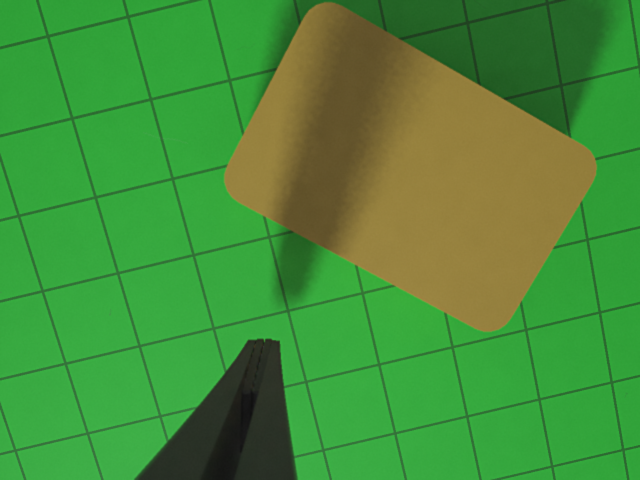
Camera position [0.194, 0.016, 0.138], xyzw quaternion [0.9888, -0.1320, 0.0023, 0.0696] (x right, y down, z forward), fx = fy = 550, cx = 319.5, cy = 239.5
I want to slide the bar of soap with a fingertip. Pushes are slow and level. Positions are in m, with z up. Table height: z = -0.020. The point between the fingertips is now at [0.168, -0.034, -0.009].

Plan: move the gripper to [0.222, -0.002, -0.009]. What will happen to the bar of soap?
It slides, and turns counterclockwise by about 25° (seen from above).
